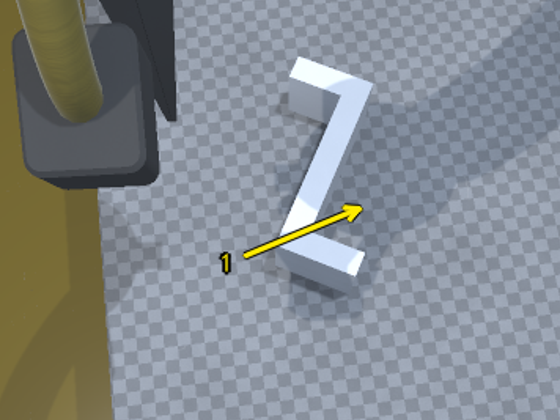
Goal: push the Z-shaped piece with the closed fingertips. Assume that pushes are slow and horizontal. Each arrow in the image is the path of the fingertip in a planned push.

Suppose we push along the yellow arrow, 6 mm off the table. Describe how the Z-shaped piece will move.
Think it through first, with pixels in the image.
The push goes from (245, 255) to (359, 208).
In the image, it goes mostly right.
The center of mass is at (323, 175). Projected to the push's height, it's at (322, 184).
The push's line passes below the center of mass.
Pushing right, below the center of mass, turns it counterclockwise.
Answer: It slides, and turns counterclockwise by about 35° (seen from above).
